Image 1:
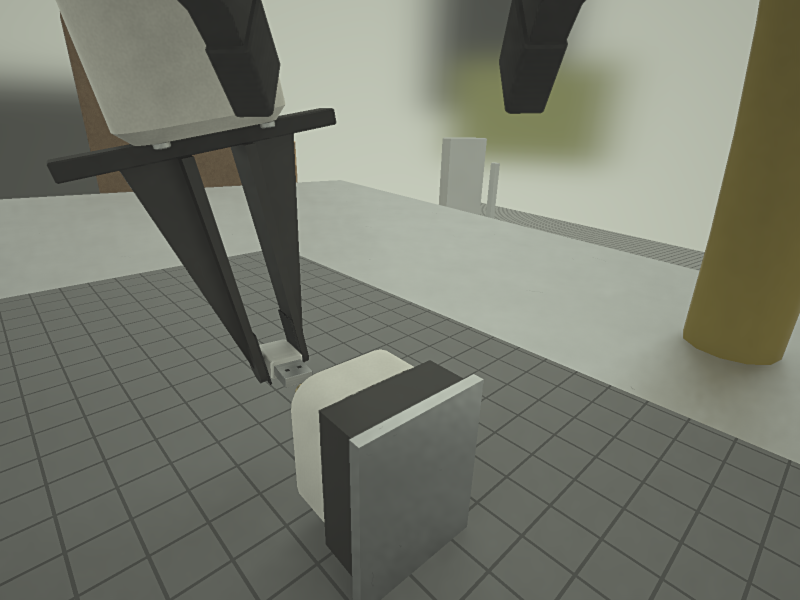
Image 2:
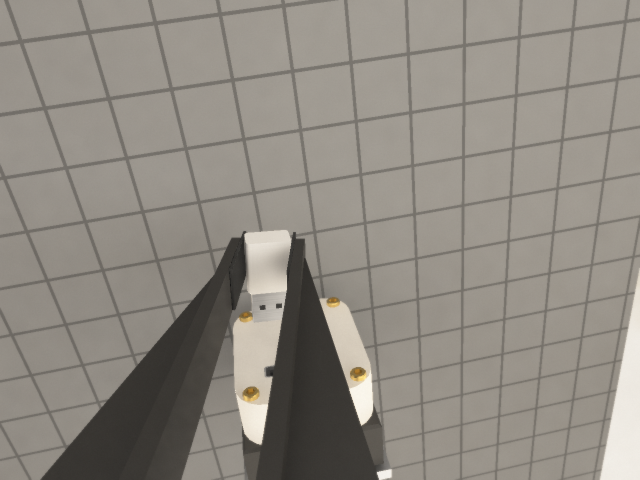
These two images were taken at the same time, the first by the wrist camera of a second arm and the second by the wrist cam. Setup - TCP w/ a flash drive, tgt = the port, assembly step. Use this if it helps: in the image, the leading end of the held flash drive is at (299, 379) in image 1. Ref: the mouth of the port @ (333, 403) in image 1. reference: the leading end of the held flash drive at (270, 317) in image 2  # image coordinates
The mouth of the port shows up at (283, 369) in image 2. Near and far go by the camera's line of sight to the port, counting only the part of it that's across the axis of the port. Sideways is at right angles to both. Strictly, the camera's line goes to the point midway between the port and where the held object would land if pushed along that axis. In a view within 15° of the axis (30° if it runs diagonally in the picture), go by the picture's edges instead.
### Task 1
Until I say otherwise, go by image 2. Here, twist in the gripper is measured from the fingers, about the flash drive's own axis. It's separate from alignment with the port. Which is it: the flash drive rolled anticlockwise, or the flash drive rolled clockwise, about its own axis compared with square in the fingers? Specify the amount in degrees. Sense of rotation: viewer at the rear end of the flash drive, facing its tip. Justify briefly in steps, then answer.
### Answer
Across its tip, its midline runs from (252, 319) to (288, 315)
Square in the fingers, that would run from (252, 317) to (288, 317)
So it's rolled about 13° anticlockwise
Answer: 13° anticlockwise
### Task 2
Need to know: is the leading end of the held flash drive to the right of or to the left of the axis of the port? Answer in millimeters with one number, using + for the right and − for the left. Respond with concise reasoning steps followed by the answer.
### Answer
Tip at (270, 317), port at (283, 369)
Gap along the axis ≈ 22.4 mm
Pushed straight in, it lands at (279, 369)
Its miss has a component of 4.5 px to the left
Scale that way ≈ 2.86 px/mm
Offset = 4.5 / 2.86 = 1.6 mm
Answer: -1.6
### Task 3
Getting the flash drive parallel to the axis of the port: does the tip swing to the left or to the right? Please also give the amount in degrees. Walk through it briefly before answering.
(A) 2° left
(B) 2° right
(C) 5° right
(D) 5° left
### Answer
Tip at (270, 317)
20 mm back along its center line: (268, 264)
If it were straight, that would be at (262, 265)
The difference has a component of 6.2 px to the right
At about 3.19 px/mm, that's 6.2 / 3.19 = 1.9 mm
Its rear end leans asin(1.9 / 20) = 5° that way, so its tip points to the left
Answer: C
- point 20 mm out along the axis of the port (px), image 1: (305, 380)
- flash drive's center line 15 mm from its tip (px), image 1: (284, 363)
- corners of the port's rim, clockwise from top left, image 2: (265, 367), (299, 361), (301, 370), (266, 377)
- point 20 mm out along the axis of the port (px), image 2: (276, 322)
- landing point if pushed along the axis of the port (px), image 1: (329, 404)
